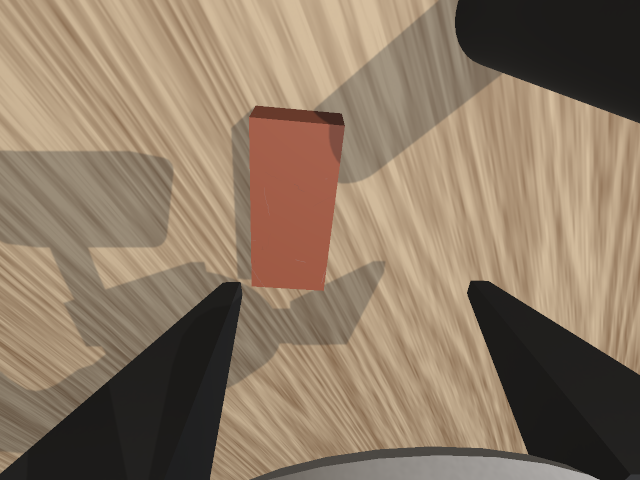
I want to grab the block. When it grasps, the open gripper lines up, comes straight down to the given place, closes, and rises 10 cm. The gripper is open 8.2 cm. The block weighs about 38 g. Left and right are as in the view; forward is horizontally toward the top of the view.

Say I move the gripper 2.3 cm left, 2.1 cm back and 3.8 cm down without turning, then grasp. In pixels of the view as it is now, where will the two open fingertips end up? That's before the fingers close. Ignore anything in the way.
(212, 268) and (382, 267)

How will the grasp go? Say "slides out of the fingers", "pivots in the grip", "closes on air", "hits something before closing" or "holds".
holds

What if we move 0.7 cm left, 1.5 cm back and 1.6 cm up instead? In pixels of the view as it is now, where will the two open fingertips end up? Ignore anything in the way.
(218, 353) and (455, 351)

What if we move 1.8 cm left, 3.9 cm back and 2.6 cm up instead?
(191, 418) and (419, 416)

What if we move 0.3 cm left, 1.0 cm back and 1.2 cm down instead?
(242, 287) and (445, 285)

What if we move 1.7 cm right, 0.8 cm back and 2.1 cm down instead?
(292, 270) and (486, 269)
